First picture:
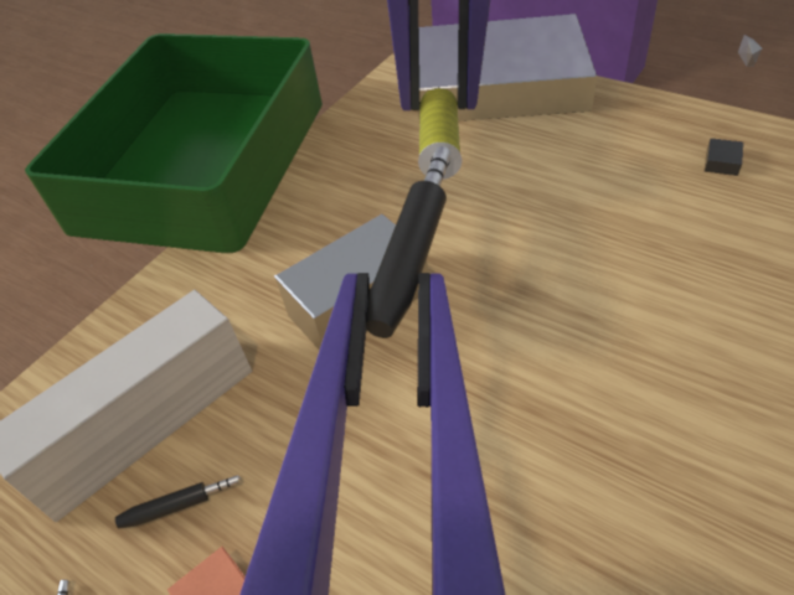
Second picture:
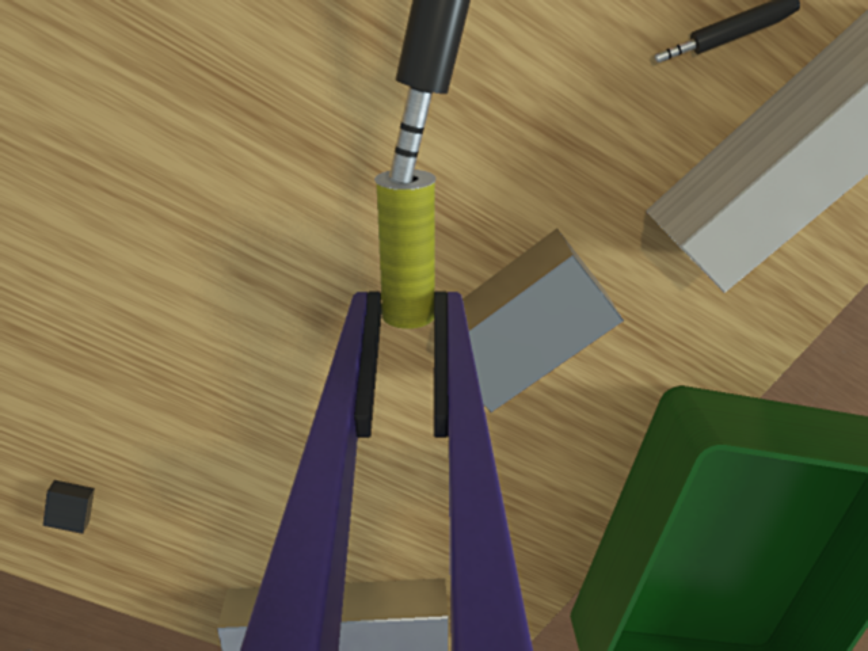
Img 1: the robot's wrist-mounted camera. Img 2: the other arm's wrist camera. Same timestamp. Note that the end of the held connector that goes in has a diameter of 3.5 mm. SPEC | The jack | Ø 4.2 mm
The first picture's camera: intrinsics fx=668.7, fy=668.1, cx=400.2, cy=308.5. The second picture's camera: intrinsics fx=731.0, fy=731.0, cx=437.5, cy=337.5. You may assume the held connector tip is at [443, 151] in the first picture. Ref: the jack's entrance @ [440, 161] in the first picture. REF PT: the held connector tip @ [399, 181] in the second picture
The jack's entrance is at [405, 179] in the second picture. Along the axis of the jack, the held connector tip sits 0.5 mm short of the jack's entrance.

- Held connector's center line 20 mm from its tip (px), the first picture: [420, 215]
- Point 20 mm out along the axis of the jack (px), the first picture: [441, 219]
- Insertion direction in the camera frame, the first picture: [0.03, -0.72, 0.69]
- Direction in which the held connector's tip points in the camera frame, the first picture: [0.27, -0.77, 0.59]
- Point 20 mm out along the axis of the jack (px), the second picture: [402, 39]
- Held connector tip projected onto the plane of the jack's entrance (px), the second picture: [399, 185]
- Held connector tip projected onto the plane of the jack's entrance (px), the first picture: [443, 150]
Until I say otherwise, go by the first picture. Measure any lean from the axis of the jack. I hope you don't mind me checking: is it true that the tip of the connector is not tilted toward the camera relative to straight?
No
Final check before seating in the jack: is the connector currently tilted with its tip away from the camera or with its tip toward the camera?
It is tilted with its tip 5° toward the camera.
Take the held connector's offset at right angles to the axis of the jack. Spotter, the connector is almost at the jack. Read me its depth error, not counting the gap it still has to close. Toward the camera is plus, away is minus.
+2.7 mm
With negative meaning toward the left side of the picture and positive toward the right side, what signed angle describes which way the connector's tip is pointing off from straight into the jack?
+14°
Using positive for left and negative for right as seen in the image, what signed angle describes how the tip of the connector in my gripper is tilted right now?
-14°
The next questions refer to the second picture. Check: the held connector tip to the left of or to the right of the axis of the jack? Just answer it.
Left
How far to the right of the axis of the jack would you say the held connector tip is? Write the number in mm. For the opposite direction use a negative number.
-0.9
